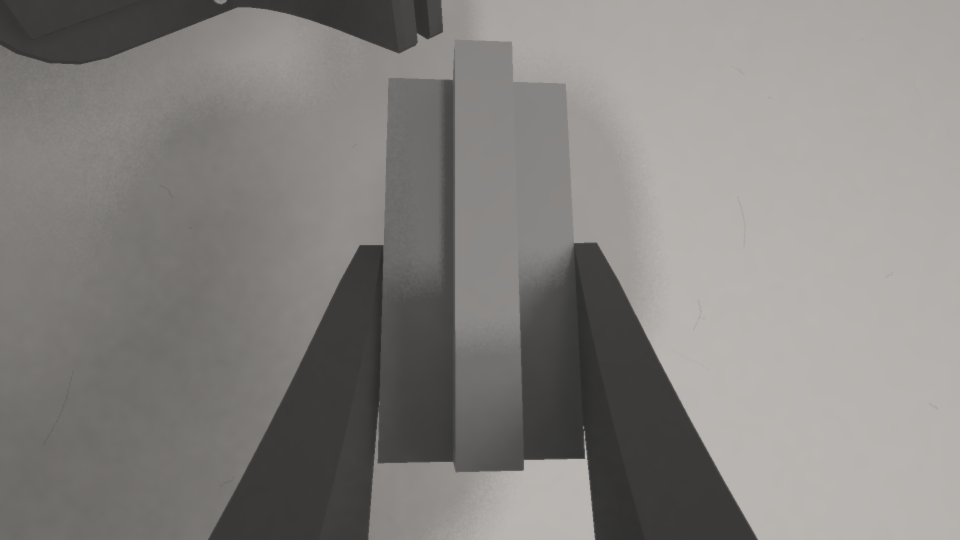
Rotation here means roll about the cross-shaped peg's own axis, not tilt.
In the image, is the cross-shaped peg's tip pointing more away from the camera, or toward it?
away
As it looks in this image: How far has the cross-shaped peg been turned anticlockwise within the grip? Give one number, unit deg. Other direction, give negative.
-4
